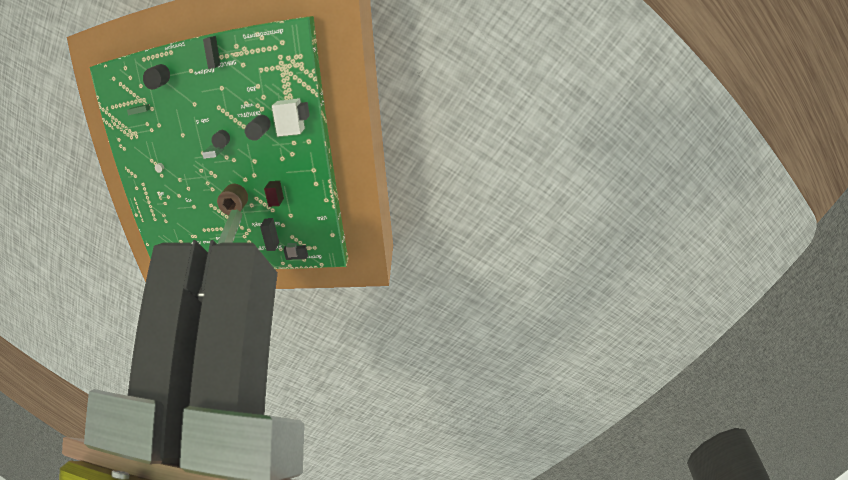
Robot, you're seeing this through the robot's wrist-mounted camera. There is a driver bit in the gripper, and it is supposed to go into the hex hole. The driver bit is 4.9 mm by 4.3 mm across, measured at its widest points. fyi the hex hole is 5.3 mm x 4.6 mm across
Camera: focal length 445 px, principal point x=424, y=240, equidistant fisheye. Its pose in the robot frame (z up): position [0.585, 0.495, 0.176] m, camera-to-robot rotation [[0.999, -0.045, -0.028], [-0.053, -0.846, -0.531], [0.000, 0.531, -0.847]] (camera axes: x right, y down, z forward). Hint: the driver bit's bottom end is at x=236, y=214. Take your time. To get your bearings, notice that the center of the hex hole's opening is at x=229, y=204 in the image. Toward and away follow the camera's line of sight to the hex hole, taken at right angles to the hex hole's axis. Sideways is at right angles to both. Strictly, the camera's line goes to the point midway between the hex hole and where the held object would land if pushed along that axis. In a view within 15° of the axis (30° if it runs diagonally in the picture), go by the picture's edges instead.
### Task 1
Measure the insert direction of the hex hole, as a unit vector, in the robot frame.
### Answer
[0.00, 0.00, -1.00]
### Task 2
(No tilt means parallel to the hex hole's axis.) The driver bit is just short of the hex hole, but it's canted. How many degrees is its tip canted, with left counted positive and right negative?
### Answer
+9°
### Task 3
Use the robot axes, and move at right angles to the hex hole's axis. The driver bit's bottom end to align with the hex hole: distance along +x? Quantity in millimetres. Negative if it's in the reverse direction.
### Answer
-4.5
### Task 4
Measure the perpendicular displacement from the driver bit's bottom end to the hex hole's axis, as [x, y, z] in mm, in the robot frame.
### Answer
[-4.5, 1.6, 0.0]
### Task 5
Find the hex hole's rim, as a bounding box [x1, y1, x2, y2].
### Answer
[222, 198, 235, 210]
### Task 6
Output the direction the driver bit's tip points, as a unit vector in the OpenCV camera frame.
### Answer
[-0.04, -0.68, 0.73]
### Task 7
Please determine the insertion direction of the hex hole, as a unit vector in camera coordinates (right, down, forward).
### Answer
[0.00, -0.53, 0.85]
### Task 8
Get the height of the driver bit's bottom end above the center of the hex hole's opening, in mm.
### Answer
4.8
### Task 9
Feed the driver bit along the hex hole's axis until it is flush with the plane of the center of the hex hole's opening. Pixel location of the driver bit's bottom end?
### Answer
x=241, y=207
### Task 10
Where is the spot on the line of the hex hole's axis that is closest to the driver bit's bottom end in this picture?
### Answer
x=224, y=210
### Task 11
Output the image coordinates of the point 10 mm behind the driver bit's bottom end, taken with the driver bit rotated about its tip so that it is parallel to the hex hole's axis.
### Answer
x=226, y=229
